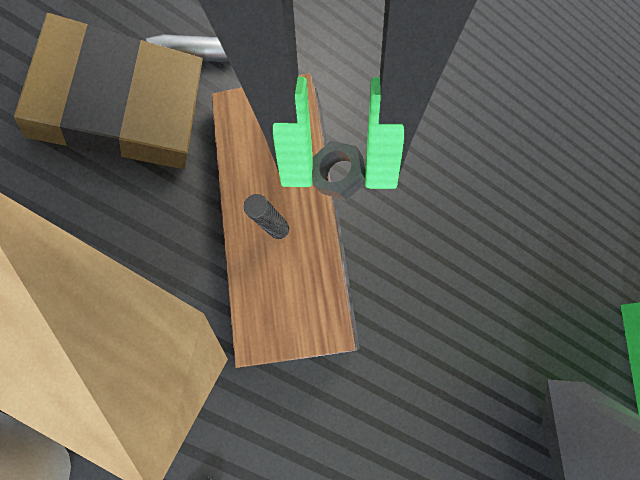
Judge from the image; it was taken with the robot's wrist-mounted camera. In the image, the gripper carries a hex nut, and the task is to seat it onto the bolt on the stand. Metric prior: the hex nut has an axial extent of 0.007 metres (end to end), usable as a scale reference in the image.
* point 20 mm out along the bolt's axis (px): (232,182)
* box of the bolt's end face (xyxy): [243, 193, 267, 217]
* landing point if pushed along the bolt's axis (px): (346,191)
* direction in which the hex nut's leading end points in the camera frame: [0.32, 0.21, 0.92]
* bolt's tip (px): (255,205)
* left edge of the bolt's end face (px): (243,206)
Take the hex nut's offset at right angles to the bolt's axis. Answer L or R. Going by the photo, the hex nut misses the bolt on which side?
R
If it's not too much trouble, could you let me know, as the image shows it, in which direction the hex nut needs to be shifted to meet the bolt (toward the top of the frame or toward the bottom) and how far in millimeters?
Toward the bottom of the frame, 3.3 mm
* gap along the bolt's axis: 12.8 mm
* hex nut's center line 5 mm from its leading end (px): (337,168)
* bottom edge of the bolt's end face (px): (254,217)
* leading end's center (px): (342,175)
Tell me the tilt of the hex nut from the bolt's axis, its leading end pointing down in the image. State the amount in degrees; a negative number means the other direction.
0
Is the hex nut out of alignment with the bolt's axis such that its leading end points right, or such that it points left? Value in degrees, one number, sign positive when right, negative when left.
11
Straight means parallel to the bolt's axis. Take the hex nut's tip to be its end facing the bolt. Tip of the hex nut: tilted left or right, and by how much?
Right by 11°
